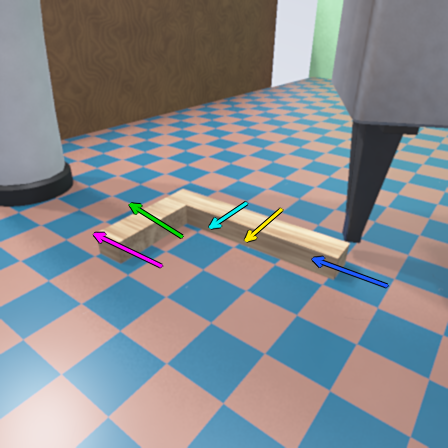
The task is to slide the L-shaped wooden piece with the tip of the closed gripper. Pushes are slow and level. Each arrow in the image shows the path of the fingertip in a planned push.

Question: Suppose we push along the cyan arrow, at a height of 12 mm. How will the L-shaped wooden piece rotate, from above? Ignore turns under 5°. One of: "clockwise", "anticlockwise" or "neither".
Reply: neither
